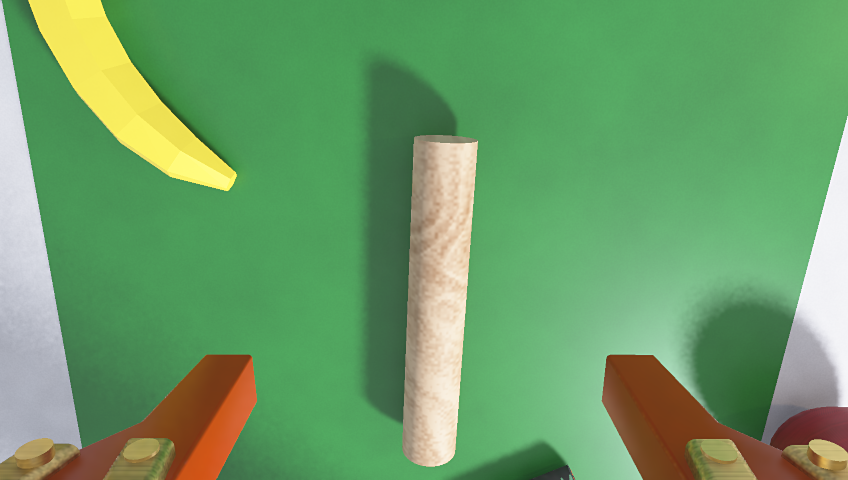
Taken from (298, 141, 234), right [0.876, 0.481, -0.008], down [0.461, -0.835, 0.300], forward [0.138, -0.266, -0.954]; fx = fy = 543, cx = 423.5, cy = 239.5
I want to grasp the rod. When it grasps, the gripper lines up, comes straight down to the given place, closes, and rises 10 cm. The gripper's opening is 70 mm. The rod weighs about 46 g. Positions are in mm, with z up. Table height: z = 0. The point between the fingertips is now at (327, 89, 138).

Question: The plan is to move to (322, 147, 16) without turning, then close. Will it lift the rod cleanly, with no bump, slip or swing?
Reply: No
